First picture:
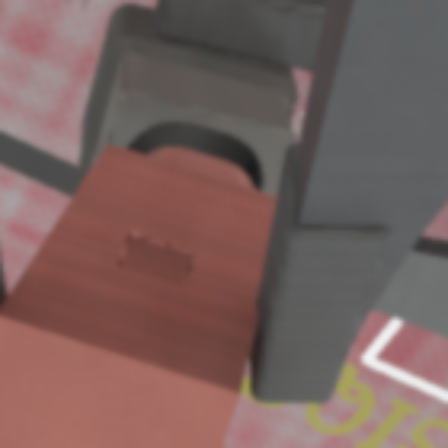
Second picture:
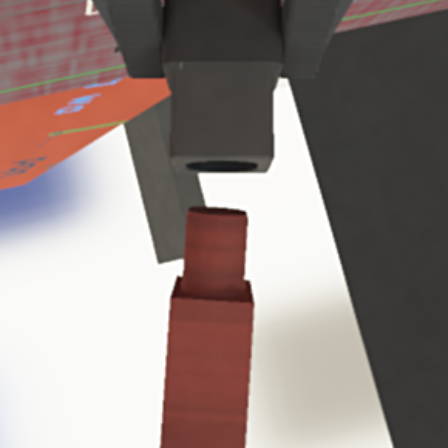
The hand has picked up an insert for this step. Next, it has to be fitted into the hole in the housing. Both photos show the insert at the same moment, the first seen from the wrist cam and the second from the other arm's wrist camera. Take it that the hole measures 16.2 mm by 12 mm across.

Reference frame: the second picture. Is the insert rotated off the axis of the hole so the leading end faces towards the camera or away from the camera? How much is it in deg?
10.0° towards
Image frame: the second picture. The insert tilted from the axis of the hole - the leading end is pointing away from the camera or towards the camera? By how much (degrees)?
10.0° towards
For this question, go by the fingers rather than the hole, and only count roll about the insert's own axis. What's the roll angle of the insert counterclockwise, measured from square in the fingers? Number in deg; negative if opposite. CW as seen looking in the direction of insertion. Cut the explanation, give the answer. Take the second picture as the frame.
-14.7
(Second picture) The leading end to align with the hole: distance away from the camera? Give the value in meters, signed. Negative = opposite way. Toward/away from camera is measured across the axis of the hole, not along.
0.000
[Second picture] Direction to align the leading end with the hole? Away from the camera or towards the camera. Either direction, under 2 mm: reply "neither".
neither
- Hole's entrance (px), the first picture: [191, 178]
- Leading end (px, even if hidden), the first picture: [193, 196]
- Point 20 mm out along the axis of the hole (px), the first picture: [197, 250]
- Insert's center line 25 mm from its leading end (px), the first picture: [163, 267]
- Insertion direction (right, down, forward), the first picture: [0.01, -0.48, 0.88]
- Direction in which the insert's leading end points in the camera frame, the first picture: [0.16, -0.38, 0.91]
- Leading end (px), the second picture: [217, 210]
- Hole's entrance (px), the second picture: [222, 167]
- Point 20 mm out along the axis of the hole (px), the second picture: [222, 290]
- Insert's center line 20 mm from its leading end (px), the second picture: [210, 332]
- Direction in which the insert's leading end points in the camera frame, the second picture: [0.06, -1.00, 0.06]
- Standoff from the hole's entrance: 0.007 m
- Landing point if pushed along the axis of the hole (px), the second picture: [218, 167]
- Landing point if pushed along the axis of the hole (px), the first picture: [191, 171]
